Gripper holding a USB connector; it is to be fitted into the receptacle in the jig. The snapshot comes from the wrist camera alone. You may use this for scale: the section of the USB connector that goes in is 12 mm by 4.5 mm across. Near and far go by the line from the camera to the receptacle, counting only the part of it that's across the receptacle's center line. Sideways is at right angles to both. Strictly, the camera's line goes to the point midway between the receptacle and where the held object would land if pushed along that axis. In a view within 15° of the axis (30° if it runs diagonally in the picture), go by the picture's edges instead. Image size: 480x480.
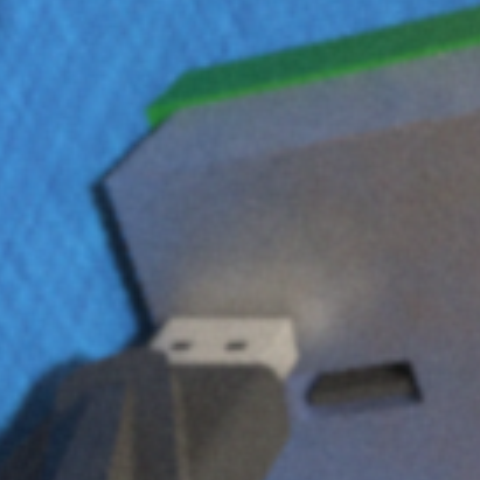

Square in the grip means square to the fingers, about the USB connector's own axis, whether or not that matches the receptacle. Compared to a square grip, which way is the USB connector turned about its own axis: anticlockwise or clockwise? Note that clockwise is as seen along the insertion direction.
clockwise
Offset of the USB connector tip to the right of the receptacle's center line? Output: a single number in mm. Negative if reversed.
-12.2
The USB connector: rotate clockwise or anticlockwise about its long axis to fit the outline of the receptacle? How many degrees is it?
anticlockwise, 7°
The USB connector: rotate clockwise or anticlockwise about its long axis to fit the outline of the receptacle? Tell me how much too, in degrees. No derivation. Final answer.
anticlockwise, 7°
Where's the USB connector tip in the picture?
[233, 338]
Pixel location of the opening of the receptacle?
[355, 390]
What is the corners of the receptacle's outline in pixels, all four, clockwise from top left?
[286, 376], [411, 359], [425, 404], [300, 420]
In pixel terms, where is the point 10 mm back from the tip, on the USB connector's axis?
[196, 390]
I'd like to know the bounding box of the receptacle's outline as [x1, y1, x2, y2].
[286, 359, 425, 420]
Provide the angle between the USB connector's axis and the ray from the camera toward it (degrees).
34°
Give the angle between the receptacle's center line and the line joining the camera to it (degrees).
34°
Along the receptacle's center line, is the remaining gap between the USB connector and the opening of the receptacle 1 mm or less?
yes
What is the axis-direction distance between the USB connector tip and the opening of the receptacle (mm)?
0.7 mm
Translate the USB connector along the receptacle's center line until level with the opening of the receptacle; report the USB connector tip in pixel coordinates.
[235, 335]
